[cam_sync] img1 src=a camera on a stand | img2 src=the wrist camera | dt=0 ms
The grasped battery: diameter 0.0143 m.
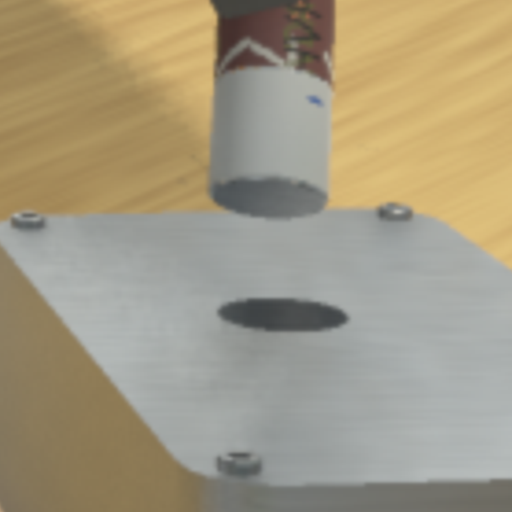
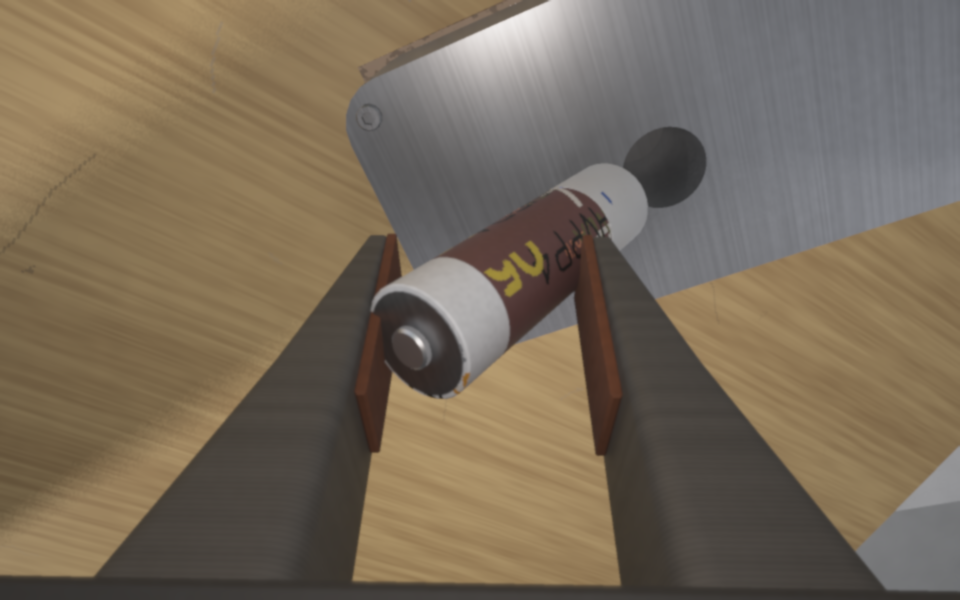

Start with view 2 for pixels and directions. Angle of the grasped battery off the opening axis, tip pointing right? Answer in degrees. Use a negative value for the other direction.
34
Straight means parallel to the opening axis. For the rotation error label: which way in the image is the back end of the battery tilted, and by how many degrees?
Left, 34°
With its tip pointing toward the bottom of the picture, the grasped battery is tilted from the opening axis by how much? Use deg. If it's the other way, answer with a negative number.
-2
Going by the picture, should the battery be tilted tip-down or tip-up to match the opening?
tip-down
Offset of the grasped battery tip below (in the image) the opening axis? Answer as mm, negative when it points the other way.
3
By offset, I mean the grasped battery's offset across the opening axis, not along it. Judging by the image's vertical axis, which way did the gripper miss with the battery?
Down
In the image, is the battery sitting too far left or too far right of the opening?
Left
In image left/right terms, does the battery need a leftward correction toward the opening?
No
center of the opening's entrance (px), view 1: [282, 314]
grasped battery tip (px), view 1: [267, 199]
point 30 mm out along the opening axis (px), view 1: [285, 61]
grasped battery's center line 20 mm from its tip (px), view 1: [274, 46]
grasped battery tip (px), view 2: [607, 204]
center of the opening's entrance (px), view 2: [664, 168]
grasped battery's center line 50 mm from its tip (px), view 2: [415, 345]
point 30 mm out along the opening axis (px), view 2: [720, 231]
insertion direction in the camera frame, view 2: [0.02, -0.48, 0.88]
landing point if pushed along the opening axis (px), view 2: [597, 184]
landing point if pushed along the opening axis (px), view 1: [266, 287]
